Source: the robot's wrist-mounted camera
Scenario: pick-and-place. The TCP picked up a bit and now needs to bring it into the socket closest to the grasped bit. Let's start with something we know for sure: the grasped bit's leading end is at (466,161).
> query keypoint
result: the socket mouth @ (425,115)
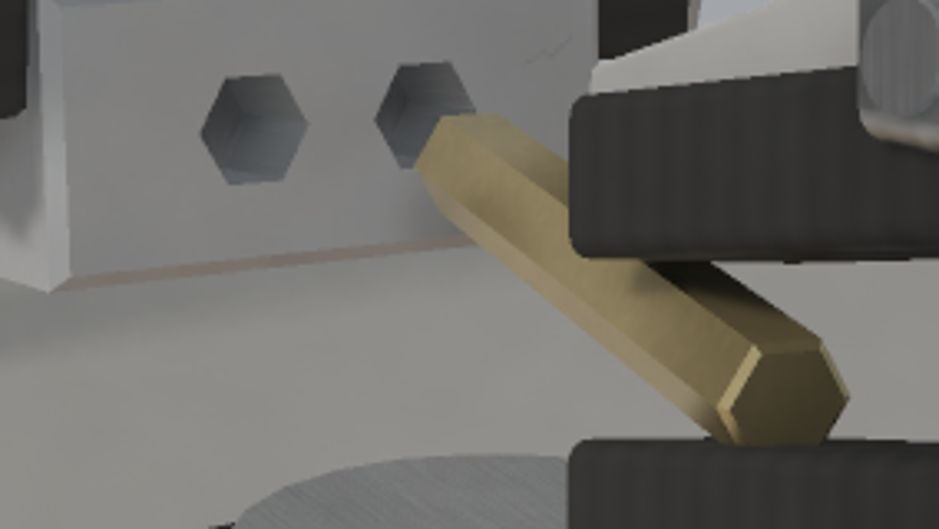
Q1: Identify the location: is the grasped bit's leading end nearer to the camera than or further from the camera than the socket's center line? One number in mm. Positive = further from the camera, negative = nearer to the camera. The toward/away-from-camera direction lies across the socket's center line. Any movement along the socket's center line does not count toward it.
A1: -0.8
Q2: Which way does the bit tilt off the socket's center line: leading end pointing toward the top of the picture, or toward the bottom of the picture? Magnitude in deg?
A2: 10° up
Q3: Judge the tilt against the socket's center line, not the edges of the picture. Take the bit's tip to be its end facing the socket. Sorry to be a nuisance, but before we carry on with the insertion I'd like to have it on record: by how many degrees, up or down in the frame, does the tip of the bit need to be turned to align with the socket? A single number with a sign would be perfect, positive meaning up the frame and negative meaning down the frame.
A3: -10°
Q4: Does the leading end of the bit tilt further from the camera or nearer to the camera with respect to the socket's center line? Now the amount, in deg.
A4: 12° further
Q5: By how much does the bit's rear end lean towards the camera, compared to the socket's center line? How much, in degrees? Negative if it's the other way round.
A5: 12
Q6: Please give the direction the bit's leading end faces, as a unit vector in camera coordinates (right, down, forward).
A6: [-0.32, -0.30, 0.90]
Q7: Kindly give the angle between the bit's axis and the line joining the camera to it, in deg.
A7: 23
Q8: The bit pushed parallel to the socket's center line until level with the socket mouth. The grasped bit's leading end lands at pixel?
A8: (407,150)
